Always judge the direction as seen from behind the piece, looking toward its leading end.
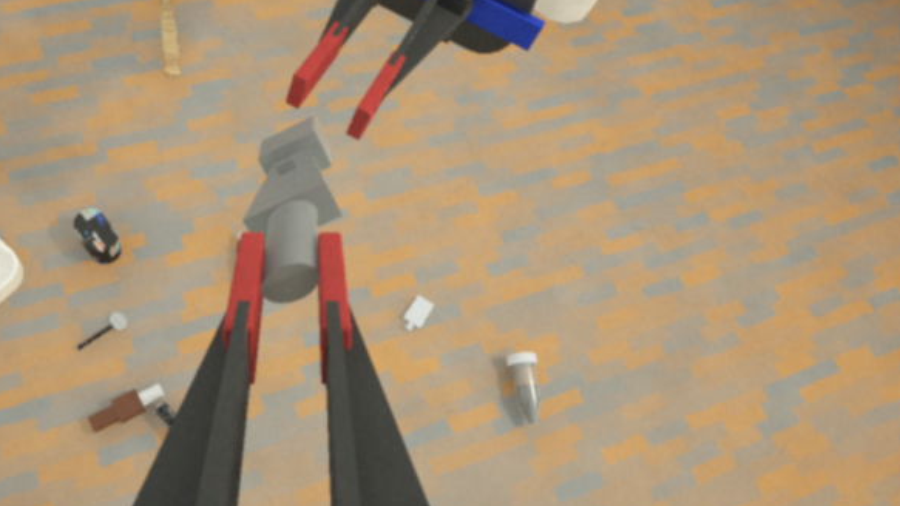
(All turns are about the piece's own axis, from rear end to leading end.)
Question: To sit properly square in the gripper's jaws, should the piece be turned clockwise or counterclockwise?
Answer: clockwise
